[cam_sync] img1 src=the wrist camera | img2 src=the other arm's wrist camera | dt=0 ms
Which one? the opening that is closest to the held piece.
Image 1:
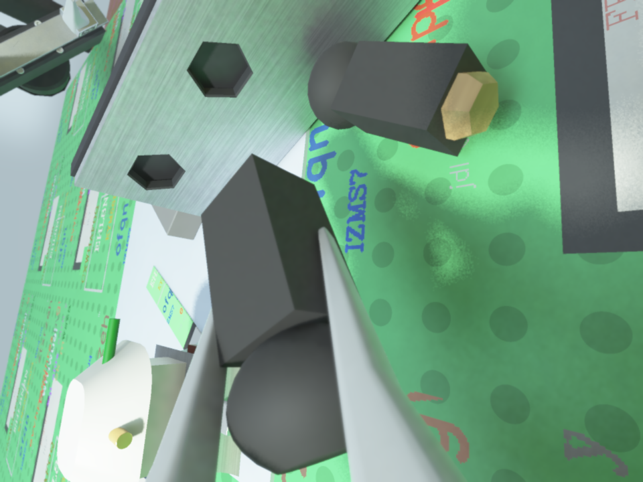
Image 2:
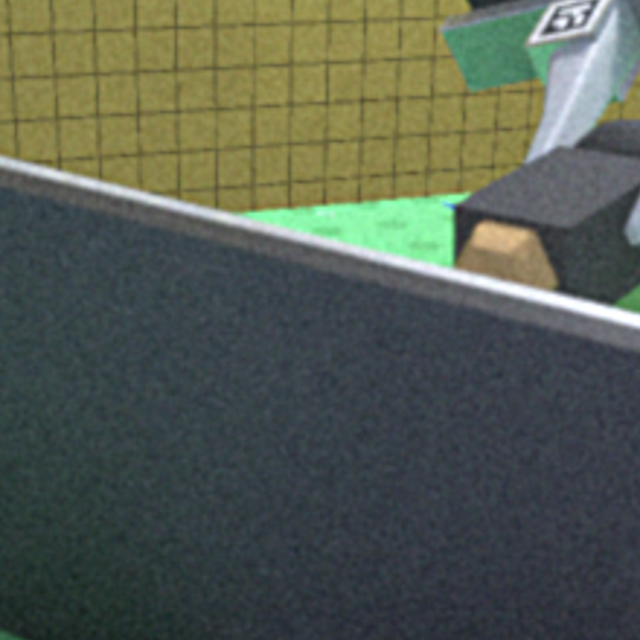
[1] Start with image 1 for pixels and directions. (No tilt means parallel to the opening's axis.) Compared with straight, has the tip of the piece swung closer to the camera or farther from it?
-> farther

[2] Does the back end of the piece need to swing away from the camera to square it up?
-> Yes

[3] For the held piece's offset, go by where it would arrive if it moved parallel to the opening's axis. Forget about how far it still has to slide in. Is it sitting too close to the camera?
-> Yes

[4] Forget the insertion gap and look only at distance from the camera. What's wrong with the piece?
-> Too close to the camera.

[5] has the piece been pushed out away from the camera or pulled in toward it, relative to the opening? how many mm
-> pulled in toward the camera, 2.6 mm

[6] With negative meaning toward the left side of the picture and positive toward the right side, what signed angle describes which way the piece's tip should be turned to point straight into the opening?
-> -2°

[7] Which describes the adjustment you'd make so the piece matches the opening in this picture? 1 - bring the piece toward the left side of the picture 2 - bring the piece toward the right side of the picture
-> 2
